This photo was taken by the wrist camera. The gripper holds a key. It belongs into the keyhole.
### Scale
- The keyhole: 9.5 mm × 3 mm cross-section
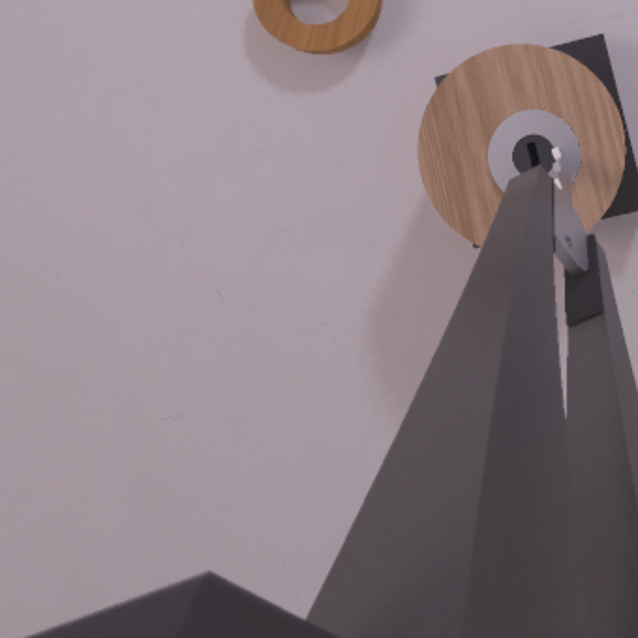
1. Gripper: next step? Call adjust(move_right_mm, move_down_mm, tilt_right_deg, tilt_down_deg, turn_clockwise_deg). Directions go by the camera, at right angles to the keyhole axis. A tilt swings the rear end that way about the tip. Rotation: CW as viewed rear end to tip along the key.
adjust(-9.2, 1.4, -6, -30, 15)
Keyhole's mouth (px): [533, 156]
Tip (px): [560, 152]
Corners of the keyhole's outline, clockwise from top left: [526, 143], [534, 141], [541, 169], [532, 171]
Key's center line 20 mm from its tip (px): [561, 190]
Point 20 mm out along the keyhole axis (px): [523, 162]
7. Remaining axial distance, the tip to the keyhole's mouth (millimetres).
Hard to tell when looking along the axis: roughly 0 to 9 mm. A look from the side would help.
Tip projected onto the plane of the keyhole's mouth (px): [561, 152]
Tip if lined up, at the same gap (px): [533, 156]
